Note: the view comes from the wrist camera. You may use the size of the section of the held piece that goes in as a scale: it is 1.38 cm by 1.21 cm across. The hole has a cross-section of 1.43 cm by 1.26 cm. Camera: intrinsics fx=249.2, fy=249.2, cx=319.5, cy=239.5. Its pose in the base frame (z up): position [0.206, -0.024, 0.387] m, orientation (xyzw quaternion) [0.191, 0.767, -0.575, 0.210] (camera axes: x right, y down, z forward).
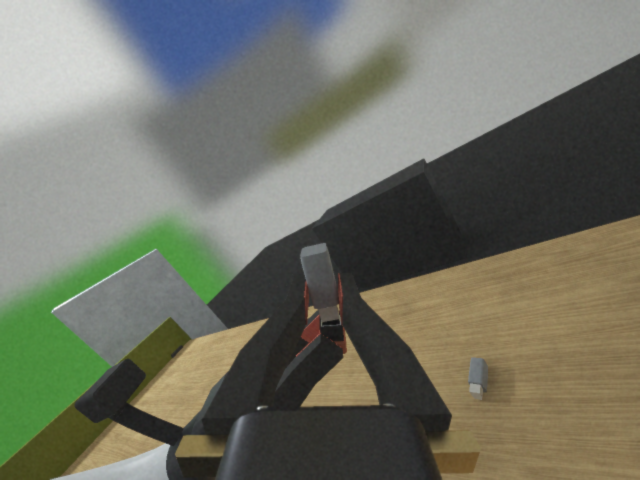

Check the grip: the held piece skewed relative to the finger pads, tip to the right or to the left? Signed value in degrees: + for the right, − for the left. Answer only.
12
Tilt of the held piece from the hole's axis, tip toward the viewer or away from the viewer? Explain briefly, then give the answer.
If it were straight, the held piece would be seen about 54° from end-on
It's seen about 57° from end-on
Its tail end leans 57 - 54 = 3° away from the viewer, so its tip points toward the viewer
Answer: Toward
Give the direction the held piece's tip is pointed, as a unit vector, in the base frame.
[0.33, -0.01, -0.94]
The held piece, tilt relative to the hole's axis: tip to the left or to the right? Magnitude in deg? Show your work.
Tip at (330, 314)
30 mm back along its center line: (320, 276)
If it were straight, that would be at (326, 276)
The difference has a component of 6.0 px to the left
At about 1.53 px/mm, that's 6.0 / 1.53 = 3.9 mm
Its tail end leans asin(3.9 / 30) = 7° that way, so its tip points to the right
Answer: Right, 7°
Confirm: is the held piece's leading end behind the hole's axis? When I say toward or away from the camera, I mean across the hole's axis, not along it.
No
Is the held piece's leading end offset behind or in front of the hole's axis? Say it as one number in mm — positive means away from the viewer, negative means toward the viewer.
-3.8
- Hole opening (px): (330, 318)
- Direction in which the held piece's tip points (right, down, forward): [0.23, 0.93, 0.28]
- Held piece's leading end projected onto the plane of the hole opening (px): (331, 322)
